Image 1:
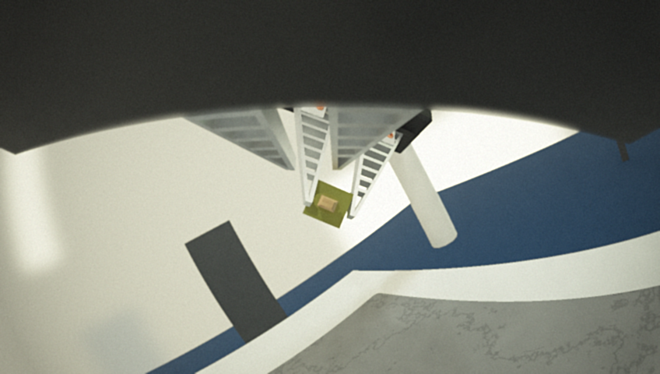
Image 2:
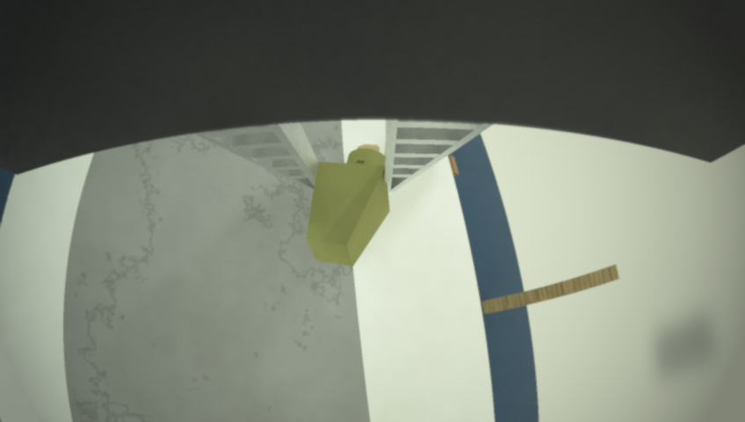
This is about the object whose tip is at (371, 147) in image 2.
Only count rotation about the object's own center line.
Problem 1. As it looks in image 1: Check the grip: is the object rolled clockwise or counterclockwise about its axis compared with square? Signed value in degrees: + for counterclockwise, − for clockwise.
-5
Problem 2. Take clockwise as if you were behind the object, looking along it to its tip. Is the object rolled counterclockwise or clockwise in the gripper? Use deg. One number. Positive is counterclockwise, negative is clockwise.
+5
